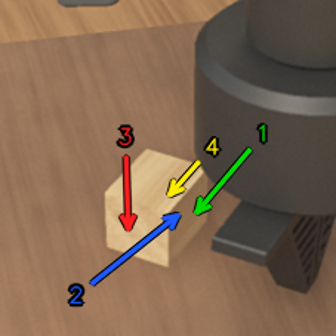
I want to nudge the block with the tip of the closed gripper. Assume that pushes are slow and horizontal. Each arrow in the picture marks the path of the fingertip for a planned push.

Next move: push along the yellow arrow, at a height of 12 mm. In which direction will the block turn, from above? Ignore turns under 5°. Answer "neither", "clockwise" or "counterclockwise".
neither
